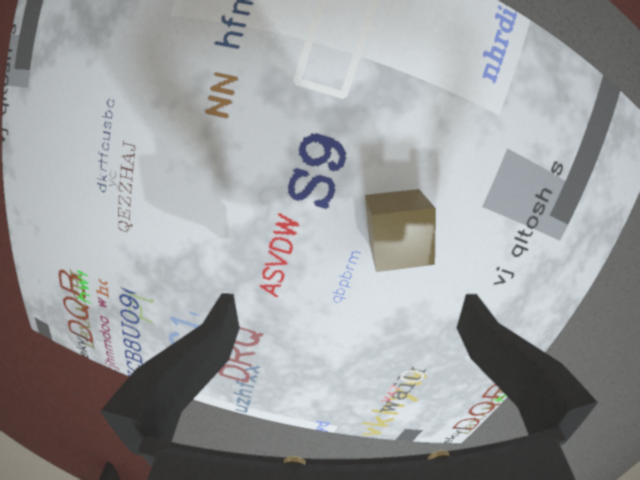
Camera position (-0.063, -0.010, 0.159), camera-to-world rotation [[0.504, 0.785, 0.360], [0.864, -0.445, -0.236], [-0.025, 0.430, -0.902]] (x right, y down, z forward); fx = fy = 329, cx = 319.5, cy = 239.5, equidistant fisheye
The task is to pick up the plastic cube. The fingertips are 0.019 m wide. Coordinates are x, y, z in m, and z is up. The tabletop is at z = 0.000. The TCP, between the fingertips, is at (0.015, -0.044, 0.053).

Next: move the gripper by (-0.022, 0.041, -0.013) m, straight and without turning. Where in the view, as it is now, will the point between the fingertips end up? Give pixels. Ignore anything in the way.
(415, 213)

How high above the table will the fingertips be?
0.039 m

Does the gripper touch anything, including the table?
No

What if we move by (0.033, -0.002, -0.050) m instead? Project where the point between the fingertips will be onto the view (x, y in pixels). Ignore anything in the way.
(369, 302)

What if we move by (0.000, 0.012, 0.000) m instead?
(377, 303)

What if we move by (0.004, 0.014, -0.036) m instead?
(376, 263)
